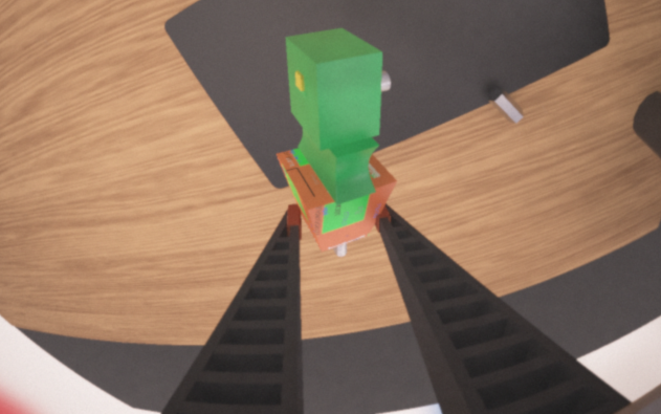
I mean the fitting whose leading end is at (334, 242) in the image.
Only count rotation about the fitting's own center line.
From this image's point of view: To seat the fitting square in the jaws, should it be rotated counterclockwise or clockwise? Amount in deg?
Clockwise, 19°
